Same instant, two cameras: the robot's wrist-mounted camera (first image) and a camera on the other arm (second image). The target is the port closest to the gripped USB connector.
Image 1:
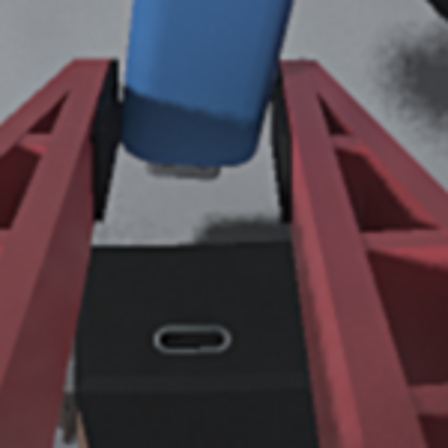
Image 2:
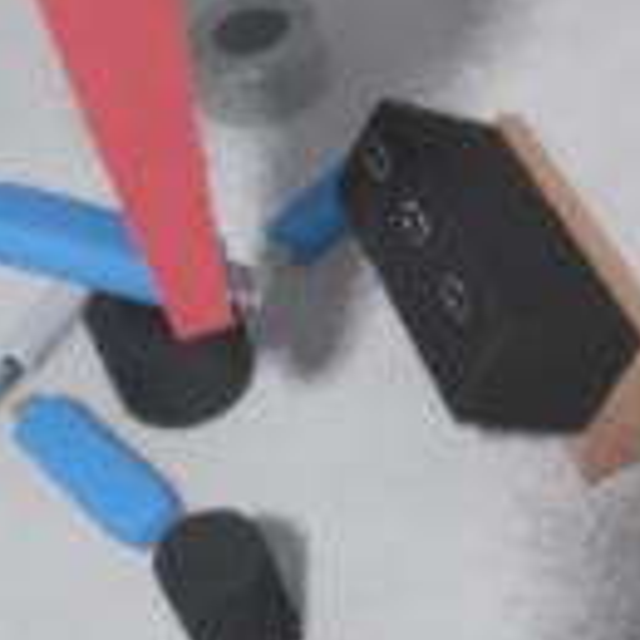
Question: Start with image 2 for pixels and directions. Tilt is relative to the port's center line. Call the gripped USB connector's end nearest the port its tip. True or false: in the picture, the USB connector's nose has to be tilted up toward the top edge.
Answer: True
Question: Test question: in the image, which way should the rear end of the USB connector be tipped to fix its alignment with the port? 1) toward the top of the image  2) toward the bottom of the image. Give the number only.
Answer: 2
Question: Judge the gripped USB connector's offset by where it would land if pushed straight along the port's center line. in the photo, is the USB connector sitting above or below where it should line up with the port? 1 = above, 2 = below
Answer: 2
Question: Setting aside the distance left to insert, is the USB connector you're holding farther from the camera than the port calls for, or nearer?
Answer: Farther
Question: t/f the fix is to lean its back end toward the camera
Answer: true
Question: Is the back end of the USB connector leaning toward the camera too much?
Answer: No
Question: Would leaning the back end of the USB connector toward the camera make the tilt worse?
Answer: No
